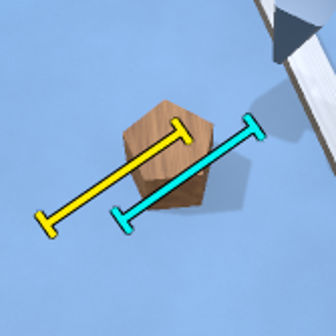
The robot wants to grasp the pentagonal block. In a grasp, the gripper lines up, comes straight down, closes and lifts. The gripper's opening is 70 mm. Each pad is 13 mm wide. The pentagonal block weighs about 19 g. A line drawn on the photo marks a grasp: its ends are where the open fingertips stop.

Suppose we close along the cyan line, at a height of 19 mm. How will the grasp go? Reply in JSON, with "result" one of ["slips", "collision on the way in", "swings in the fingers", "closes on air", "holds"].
{"result": "holds"}
